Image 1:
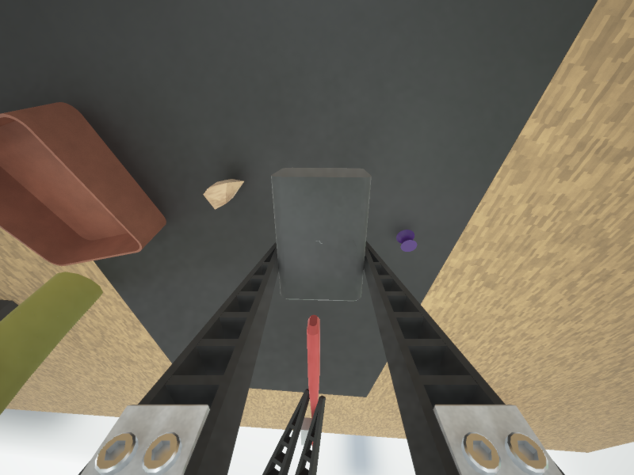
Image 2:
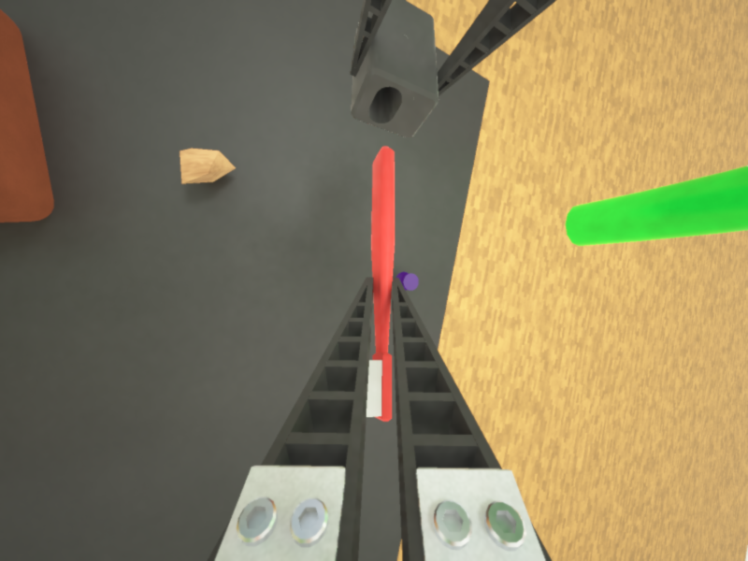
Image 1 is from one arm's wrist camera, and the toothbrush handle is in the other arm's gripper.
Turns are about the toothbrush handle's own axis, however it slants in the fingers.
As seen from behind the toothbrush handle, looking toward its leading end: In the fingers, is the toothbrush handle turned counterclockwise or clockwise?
clockwise

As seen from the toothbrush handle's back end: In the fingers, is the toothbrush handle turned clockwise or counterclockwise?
clockwise

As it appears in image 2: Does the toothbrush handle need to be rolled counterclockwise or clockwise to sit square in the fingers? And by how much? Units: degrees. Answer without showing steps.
25° counterclockwise
